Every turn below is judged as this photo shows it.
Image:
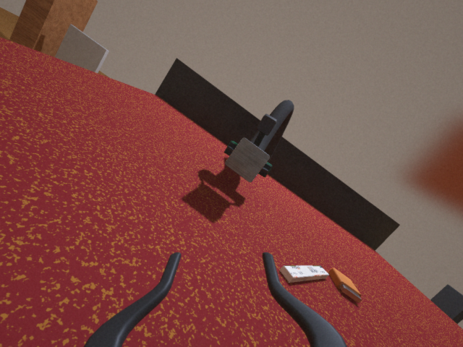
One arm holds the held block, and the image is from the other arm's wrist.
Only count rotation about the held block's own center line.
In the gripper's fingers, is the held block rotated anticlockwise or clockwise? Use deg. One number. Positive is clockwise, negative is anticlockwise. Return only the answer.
4.6
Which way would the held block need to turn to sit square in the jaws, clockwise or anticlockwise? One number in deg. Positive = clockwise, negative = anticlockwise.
-4.6
